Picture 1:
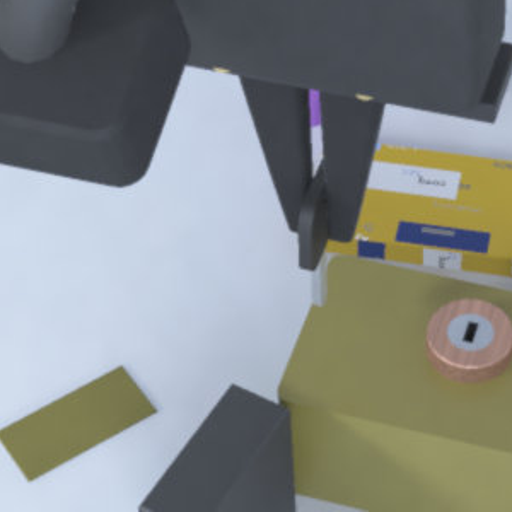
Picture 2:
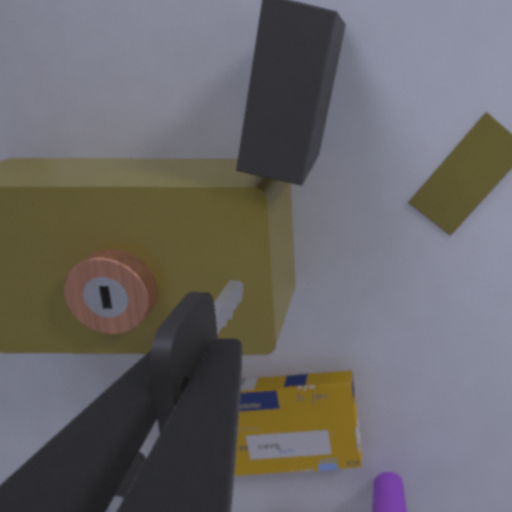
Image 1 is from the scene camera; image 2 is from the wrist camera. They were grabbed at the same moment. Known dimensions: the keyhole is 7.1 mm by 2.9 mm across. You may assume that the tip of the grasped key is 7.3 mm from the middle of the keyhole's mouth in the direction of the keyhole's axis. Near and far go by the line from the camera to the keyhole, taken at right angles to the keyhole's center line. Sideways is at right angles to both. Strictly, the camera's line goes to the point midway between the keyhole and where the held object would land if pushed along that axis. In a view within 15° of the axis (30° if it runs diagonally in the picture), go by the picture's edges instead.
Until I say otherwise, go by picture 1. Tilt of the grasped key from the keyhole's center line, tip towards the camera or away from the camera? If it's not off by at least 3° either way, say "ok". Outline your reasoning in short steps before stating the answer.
If it were straight, the grasped key would be seen about 40° from end-on
It's seen about 39° from end-on
Its back end leans 40 - 39 = 1° towards the camera, so its tip points away from the camera
Answer: ok

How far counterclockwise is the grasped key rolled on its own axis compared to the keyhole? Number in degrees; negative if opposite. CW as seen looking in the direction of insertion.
0

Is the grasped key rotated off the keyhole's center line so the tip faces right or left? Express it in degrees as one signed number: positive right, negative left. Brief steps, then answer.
Tip at (320, 302)
30 mm back along its center line: (319, 228)
If it were straight, that would be at (317, 227)
The difference has a component of 2.1 px right
At about 3.9 px/mm, that's 2.1 / 3.9 = 0.5 mm
Its back end leans asin(0.5 / 30) = 1° that way, so its tip points left
Answer: -1

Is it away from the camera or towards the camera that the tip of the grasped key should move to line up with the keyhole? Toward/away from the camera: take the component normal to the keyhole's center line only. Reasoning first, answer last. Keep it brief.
Picture 1: tip at (320, 302), keyhole at (470, 332)
Picture 2: tip at (238, 287), keyhole at (105, 297)
Let g be the gap along the axis, d the offset away from picture 1's camera, and s the offset to the right in picture 1
s ≈ -40.5 mm
In picture 1 it looks 5.6 mm out along the axis: 0.63 g + 0.78 d + 0.05 s = 5.6
In picture 2 it looks 20.7 mm across the axis (down is positive): 0.91 d - 0.42 s = 20.7
Solving: g = 7.1 mm, d = 4.1 mm
Answer: Towards
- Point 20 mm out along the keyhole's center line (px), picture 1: (473, 284)
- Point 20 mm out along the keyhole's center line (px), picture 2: (64, 334)
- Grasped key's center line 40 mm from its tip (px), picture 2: (181, 378)
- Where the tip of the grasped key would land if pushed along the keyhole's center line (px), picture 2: (245, 275)
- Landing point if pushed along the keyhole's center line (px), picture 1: (320, 320)
